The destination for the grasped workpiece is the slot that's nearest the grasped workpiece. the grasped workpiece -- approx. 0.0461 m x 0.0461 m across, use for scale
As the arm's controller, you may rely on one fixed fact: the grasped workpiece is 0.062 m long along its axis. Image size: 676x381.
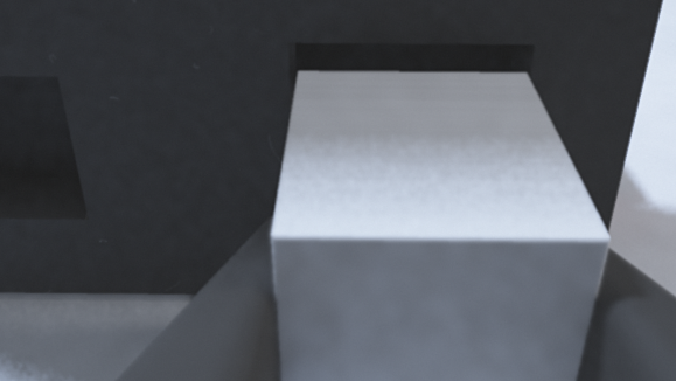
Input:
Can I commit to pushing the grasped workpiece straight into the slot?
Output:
Yes. It's lined up and straight, so push it straight in.
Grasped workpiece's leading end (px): (406, 172)
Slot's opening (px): (405, 154)
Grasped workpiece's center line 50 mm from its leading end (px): (423, 316)
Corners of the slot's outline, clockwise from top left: (287, 42), (535, 44), (504, 249), (295, 247)
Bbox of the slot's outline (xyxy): [287, 42, 535, 249]
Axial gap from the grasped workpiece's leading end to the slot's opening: 9 mm
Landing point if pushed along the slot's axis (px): (404, 154)
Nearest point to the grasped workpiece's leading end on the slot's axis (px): (407, 172)
